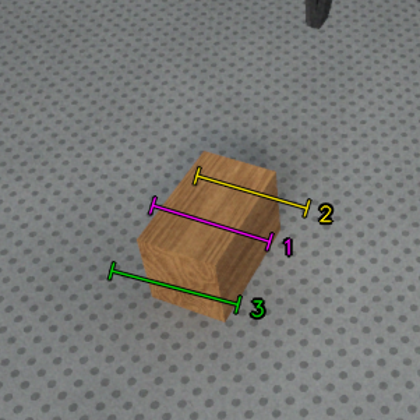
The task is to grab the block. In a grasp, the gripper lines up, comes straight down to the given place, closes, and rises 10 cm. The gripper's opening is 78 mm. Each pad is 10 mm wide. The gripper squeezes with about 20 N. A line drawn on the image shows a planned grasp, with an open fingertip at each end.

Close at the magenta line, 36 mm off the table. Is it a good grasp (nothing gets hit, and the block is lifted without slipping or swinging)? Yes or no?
Yes
